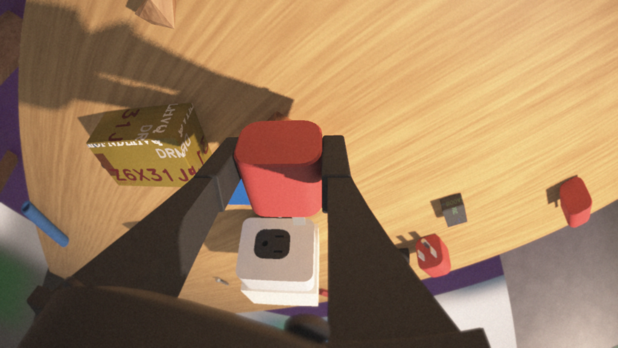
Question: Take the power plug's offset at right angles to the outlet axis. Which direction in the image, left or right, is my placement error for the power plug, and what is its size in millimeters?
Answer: Right, 17.0 mm
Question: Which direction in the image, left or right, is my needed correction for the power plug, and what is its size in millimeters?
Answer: Left, 17.0 mm
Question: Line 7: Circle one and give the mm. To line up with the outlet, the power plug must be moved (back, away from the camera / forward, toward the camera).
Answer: Back, away from the camera, 17.1 mm
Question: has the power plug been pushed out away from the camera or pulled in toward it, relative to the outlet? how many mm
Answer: pulled in toward the camera, 17.1 mm
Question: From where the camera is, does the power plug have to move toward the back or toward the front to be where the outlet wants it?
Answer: back
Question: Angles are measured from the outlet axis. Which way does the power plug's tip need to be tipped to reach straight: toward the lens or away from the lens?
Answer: Away from the lens, by 3°.
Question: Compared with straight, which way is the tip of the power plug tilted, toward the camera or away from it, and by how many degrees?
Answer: Toward the camera, 3°
